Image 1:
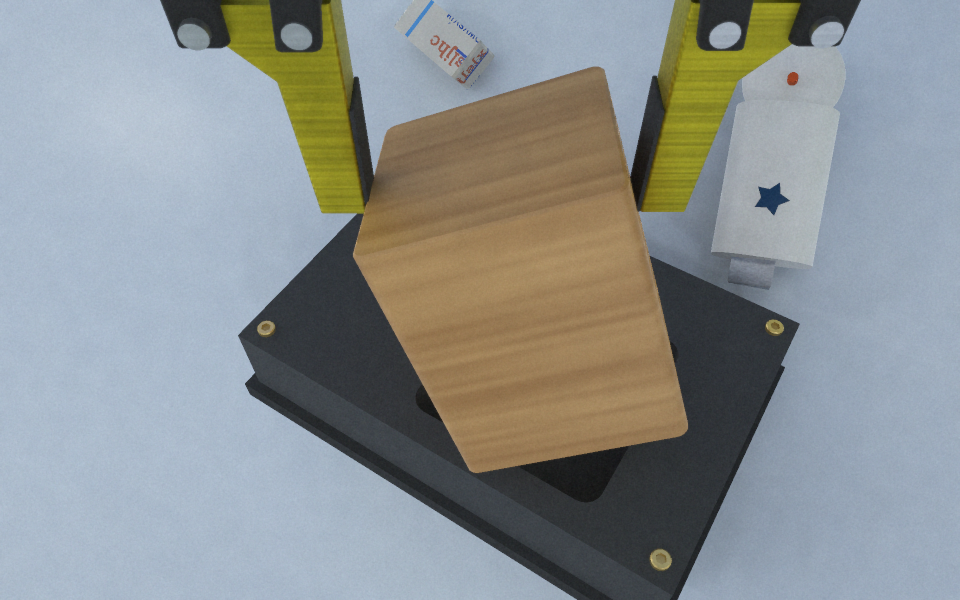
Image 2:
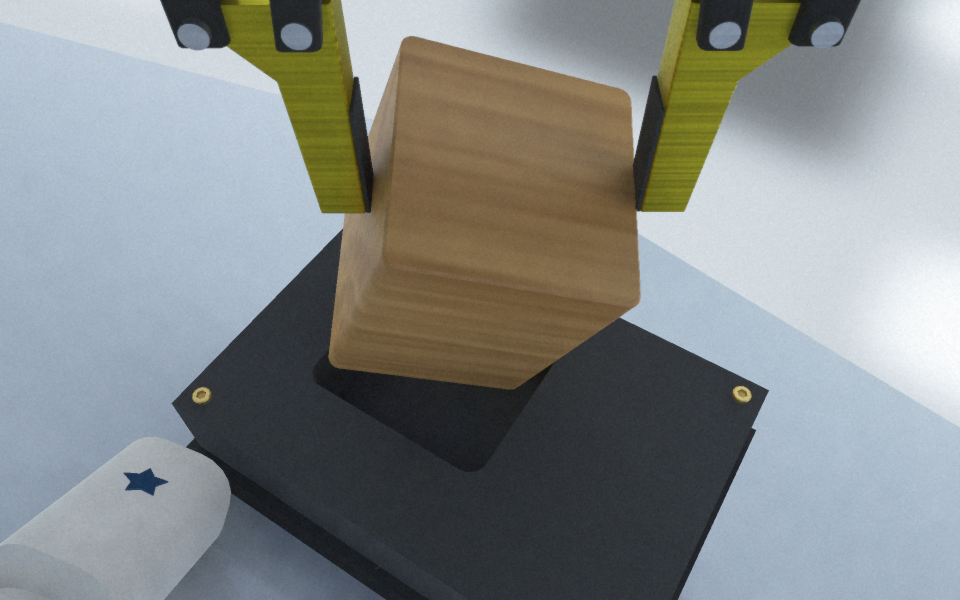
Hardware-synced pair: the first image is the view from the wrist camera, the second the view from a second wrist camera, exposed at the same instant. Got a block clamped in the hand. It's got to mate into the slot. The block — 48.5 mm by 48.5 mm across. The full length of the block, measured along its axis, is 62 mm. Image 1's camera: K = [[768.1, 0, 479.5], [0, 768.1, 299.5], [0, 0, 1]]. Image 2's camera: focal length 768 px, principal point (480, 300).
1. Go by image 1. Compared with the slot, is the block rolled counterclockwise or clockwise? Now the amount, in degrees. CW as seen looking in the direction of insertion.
33 deg counterclockwise
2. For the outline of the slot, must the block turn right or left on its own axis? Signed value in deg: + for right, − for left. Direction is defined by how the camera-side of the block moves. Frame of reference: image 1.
-33
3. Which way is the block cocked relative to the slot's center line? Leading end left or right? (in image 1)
Right
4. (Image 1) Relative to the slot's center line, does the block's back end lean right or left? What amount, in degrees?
21 deg left
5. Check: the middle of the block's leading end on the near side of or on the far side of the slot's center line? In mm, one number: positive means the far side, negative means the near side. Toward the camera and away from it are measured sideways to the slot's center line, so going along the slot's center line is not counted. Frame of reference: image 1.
-8.2
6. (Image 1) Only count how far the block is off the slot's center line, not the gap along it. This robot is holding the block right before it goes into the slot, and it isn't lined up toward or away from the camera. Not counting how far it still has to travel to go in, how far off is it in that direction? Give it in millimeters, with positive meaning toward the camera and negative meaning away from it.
+8.2 mm
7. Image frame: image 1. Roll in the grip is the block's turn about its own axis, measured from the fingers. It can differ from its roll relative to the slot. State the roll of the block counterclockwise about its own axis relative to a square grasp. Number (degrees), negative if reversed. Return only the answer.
-2
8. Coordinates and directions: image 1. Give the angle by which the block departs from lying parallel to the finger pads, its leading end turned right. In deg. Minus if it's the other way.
18
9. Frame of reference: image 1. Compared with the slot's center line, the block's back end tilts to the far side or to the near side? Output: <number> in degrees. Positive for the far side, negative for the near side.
10
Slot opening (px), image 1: (549, 374)
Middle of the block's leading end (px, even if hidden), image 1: (569, 375)
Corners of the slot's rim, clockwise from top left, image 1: (514, 265), (684, 347), (593, 510), (407, 402)
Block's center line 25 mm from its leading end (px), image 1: (540, 297)
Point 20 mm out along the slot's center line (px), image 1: (555, 331)
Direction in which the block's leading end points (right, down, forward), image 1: [0.32, 0.73, 0.60]
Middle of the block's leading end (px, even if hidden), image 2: (432, 288)
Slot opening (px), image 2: (445, 350)
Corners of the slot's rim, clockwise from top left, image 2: (421, 245), (580, 324), (476, 479), (304, 376)
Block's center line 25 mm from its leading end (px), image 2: (461, 249)
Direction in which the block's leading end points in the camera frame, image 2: [-0.32, 0.35, 0.88]
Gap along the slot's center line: 15.1 mm
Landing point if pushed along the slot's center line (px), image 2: (435, 321)
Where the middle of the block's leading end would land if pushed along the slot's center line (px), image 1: (563, 405)
